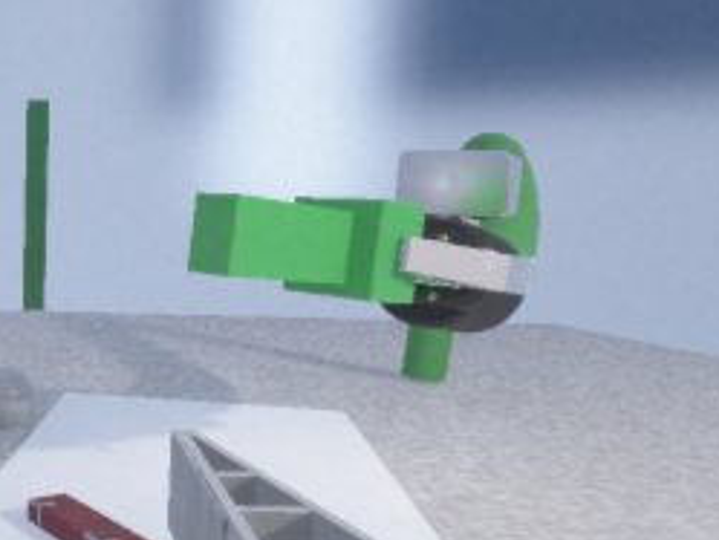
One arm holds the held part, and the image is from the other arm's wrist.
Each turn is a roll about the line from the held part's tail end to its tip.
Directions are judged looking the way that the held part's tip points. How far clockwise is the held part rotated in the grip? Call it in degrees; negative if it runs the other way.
0
